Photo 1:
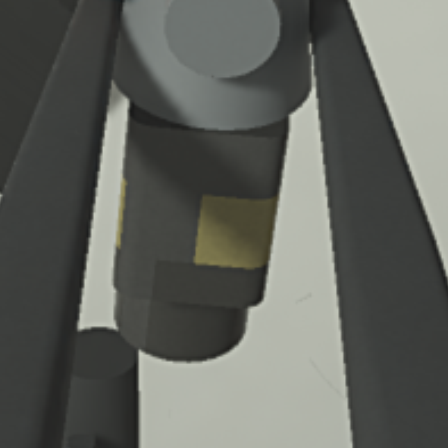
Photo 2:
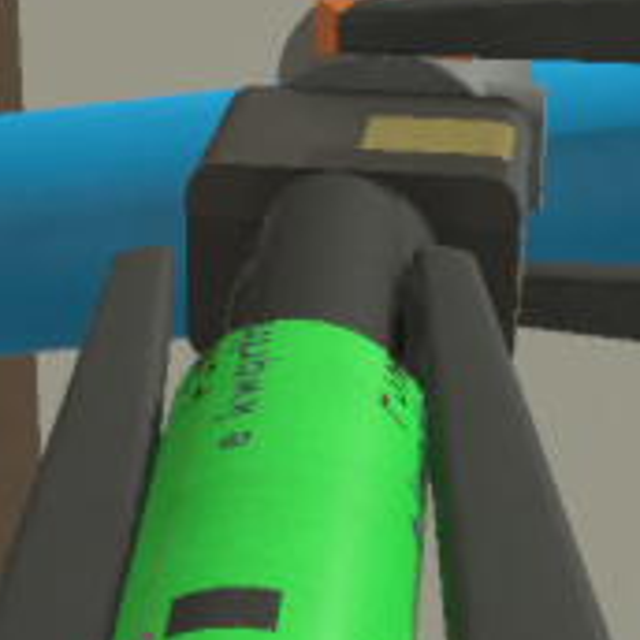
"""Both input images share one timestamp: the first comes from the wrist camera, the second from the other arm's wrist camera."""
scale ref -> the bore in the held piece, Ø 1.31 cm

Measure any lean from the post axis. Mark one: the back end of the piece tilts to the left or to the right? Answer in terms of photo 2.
right
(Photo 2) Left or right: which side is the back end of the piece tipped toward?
Right
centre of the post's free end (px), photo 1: x=97, y=352
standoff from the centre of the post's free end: 6 mm
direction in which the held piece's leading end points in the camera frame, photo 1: [-0.10, 0.88, 0.46]
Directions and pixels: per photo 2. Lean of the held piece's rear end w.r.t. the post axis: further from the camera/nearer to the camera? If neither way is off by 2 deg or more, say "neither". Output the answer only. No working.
further
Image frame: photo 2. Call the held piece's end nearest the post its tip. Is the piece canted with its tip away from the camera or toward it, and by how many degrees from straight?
Tip toward the camera, 4.9°
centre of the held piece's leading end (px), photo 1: x=180, y=319
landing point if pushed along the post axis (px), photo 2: x=327, y=363
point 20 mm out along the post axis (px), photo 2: x=350, y=145
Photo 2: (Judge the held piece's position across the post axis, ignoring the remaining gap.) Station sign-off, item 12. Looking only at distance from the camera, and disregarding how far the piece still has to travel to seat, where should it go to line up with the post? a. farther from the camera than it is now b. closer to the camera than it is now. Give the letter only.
b
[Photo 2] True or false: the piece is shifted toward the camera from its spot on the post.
False
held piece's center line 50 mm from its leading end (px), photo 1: x=217, y=11
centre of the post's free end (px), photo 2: x=334, y=238
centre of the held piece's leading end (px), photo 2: x=332, y=332
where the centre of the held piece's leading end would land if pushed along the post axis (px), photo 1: x=179, y=352
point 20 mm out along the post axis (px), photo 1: x=94, y=236
